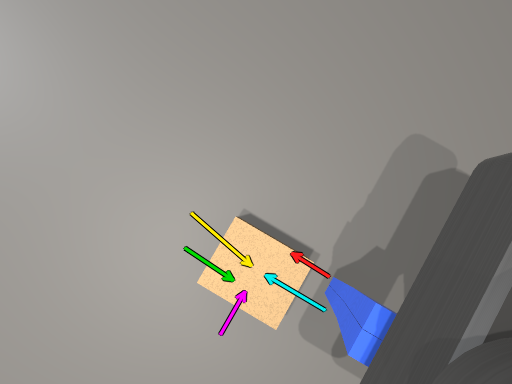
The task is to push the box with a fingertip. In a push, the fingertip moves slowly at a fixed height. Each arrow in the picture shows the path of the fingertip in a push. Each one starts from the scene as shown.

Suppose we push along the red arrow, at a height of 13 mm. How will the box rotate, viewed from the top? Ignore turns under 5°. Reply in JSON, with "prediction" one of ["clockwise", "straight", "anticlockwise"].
{"prediction": "anticlockwise"}

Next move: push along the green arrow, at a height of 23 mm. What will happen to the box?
It slides, and turns counterclockwise by about 15° (seen from above).
